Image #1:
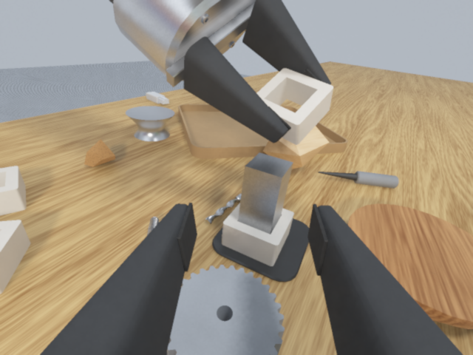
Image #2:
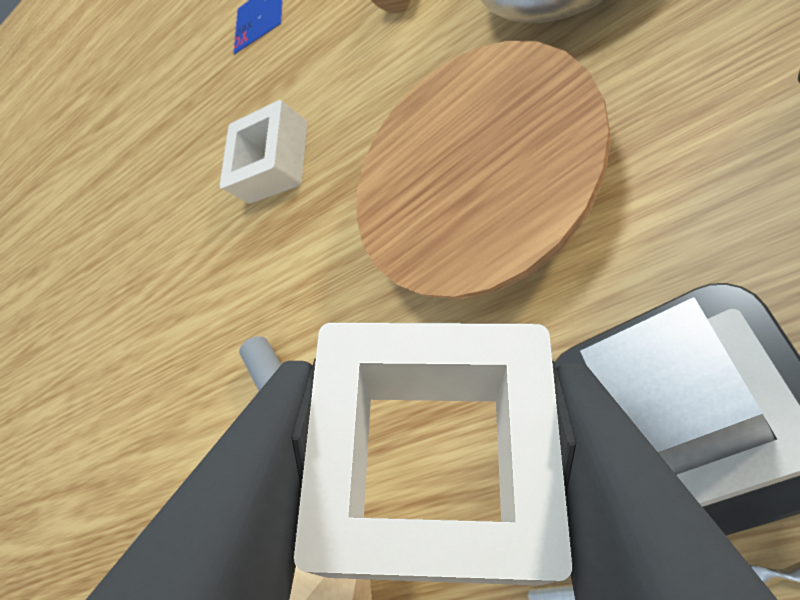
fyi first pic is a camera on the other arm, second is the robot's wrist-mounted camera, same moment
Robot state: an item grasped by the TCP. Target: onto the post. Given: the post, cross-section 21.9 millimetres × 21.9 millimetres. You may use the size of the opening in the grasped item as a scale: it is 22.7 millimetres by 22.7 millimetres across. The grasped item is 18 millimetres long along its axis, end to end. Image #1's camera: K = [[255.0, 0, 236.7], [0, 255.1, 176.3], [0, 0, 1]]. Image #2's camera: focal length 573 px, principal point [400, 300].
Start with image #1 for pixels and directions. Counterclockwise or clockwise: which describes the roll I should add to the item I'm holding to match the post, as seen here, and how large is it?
Counterclockwise, 17°.
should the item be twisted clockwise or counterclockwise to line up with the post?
counterclockwise
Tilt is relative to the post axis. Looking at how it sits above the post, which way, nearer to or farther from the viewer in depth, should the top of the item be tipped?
Away from the viewer
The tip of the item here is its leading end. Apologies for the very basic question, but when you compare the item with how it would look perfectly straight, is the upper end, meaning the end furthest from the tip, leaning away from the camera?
No
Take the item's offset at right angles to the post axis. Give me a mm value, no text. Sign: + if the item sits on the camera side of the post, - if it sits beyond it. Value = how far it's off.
-37.8
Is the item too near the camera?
No
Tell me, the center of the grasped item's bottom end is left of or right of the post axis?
right
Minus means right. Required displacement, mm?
6.6 mm
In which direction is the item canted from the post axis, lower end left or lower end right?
right
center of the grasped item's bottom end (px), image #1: [290, 115]
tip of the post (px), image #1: [269, 164]
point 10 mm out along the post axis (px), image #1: [272, 148]
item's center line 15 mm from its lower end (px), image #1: [290, 97]
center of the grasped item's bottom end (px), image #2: [432, 464]
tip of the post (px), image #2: [662, 379]
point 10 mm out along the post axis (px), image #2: [650, 368]
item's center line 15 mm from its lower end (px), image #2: [432, 442]
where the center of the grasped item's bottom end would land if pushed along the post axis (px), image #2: [481, 470]
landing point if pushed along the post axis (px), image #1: [284, 142]
